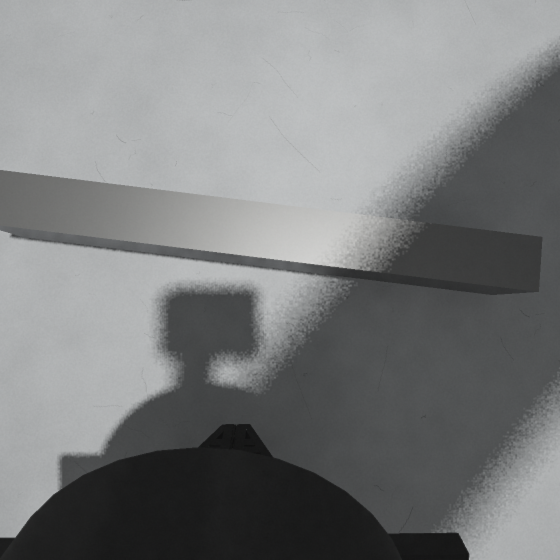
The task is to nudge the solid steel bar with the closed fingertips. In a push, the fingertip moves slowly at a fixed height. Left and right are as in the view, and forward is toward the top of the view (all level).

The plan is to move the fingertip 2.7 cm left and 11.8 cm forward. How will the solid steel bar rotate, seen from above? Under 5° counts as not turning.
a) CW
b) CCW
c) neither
a
